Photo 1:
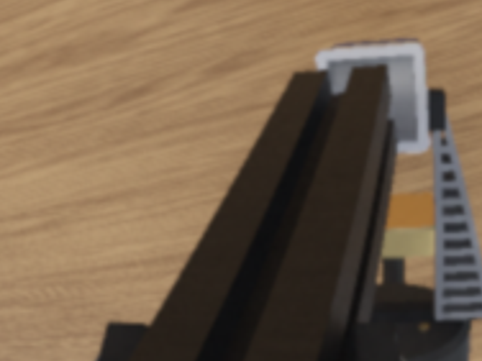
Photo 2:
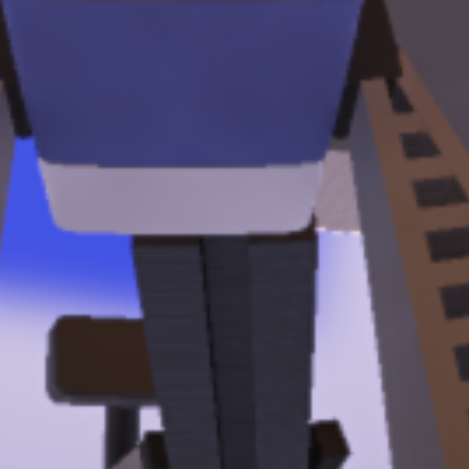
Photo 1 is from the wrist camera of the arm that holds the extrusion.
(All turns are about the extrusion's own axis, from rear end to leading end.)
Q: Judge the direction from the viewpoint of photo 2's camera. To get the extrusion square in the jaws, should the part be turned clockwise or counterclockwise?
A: counterclockwise
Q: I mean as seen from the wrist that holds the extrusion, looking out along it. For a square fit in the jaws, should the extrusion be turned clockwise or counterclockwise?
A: clockwise
